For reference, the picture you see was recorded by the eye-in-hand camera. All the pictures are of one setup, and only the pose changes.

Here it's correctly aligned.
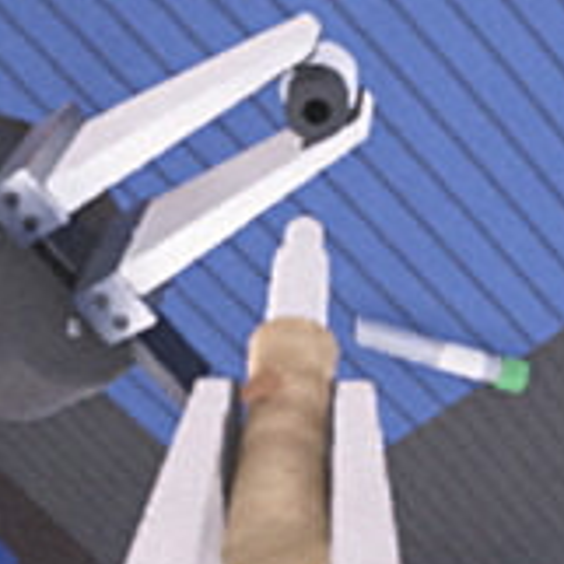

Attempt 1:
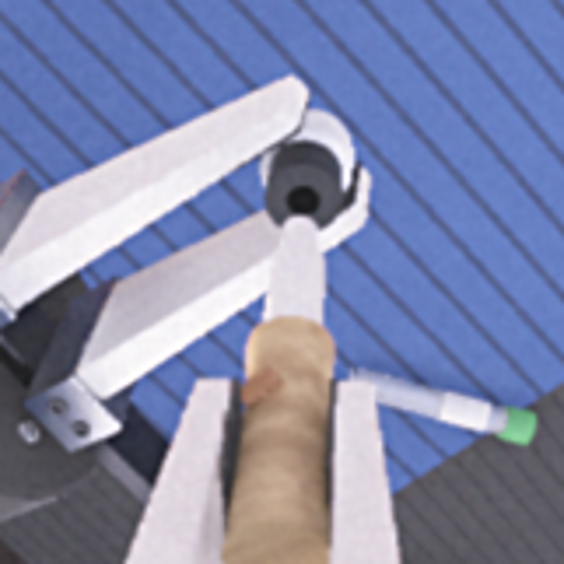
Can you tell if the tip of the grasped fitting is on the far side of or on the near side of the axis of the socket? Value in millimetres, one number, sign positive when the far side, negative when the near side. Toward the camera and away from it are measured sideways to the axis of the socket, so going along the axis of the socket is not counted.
0.0
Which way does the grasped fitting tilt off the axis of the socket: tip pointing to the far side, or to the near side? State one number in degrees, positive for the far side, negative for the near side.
0
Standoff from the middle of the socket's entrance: 11.5 mm

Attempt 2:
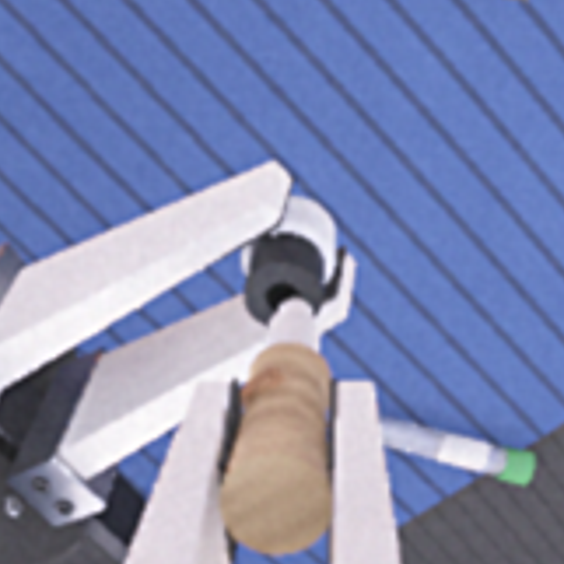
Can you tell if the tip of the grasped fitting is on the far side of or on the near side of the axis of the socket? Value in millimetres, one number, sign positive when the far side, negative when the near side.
3.0
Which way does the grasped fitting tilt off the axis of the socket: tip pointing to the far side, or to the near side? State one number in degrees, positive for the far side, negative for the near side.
18
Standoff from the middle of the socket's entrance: 1.1 mm

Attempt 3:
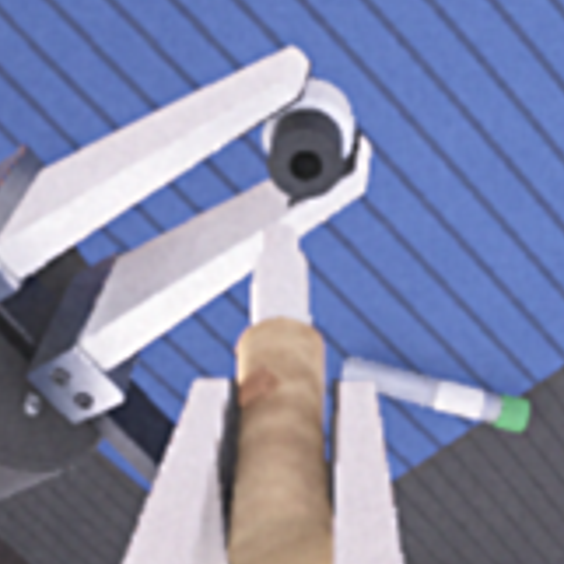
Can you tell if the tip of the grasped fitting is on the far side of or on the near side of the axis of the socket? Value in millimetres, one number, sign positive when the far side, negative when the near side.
5.8
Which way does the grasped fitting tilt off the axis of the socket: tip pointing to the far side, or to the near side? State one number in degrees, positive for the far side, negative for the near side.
1
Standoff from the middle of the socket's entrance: 17.7 mm

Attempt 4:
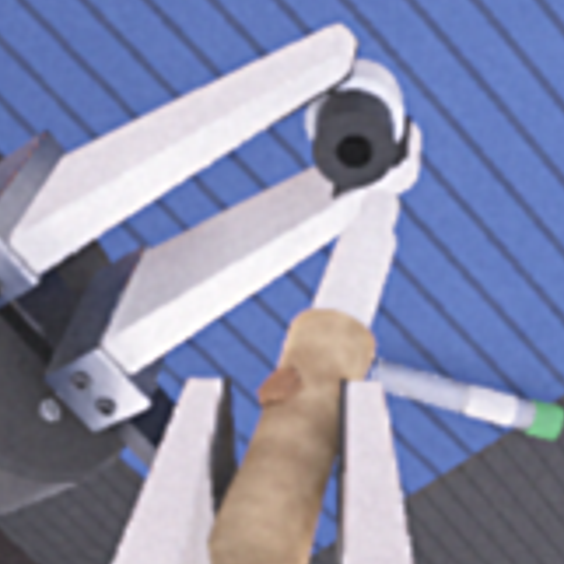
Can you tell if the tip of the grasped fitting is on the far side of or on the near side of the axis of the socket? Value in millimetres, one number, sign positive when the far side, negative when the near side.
7.2
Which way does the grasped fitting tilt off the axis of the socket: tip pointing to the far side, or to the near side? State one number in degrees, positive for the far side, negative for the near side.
-8
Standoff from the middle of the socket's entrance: 5.4 mm

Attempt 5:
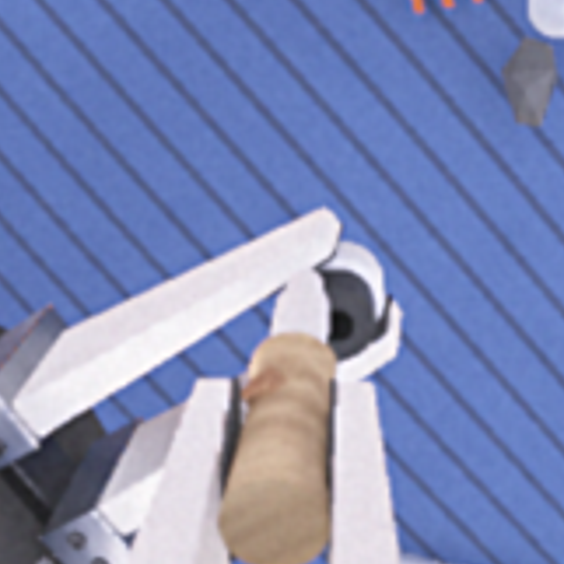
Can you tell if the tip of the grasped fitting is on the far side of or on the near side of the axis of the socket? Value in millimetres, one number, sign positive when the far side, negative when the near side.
-8.3
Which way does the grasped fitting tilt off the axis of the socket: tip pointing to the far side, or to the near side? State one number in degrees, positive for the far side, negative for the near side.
0
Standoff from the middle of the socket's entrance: 2.2 mm
